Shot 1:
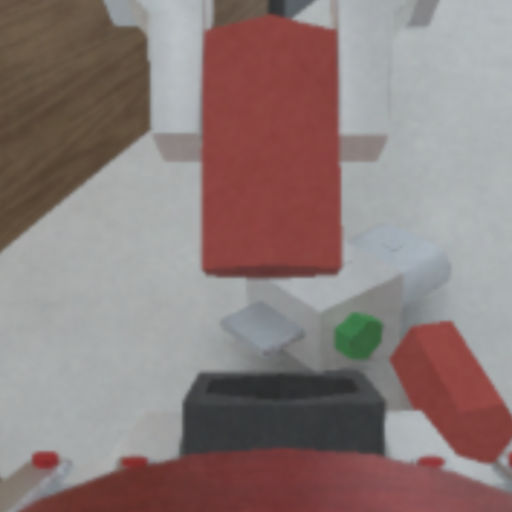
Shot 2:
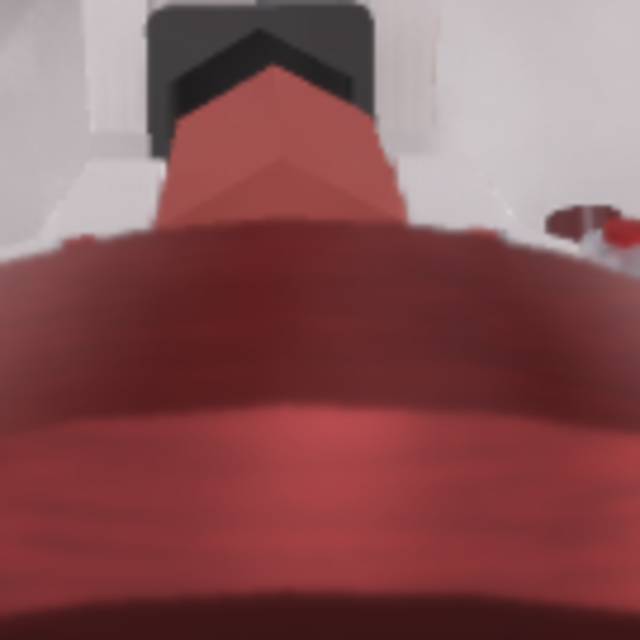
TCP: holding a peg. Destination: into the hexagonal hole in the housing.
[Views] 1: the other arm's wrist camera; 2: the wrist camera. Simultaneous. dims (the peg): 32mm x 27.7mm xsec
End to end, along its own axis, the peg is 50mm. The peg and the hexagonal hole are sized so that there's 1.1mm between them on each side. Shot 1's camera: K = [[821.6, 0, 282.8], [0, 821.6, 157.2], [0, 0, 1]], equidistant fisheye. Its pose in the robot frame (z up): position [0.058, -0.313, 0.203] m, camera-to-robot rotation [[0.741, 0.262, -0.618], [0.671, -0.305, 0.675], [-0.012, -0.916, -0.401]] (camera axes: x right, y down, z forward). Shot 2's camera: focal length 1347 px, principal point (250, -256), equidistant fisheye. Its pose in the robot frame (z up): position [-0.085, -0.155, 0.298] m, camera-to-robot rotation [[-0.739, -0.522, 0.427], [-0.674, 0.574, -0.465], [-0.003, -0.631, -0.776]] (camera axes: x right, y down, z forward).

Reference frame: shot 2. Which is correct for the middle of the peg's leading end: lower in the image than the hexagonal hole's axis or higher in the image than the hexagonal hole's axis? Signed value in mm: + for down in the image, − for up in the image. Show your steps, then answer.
Tip at (276, 172), hexagonal hole at (262, 134)
Gap along the axis ≈ 22.9 mm
Pushed straight in, it lands at (275, 149)
Its miss has a component of 15.6 px down in the image
Scale that way ≈ 6.12 px/mm
Offset = 15.6 / 6.12 = 2.5 mm
So: 2.5
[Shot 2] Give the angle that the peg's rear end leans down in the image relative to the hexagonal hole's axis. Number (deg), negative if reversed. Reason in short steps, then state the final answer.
Tip at (276, 172)
20 mm back along its center line: (278, 214)
If it were straight, that would be at (277, 197)
The difference has a component of 17.9 px down in the image
At about 7.5 px/mm, that's 17.9 / 7.5 = 2.4 mm
Its rear end leans asin(2.4 / 20) = 7° that way, so its tip points up in the image
So: 7
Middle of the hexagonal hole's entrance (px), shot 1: (282, 385)
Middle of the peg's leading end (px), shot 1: (271, 272)
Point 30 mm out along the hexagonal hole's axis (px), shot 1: (281, 237)
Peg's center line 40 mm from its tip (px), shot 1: (270, 85)
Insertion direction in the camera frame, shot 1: [0.00, 0.99, -0.12]
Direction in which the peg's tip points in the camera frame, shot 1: [0.01, 0.97, -0.23]
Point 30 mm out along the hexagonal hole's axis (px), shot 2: (261, 162)
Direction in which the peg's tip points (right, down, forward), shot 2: [0.00, 0.03, 1.00]
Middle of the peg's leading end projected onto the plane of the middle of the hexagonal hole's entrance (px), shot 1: (272, 383)
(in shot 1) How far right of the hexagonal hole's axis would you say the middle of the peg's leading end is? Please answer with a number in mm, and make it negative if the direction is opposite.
-2.1
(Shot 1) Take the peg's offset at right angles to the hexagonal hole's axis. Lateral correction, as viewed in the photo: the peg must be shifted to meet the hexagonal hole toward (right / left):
Right
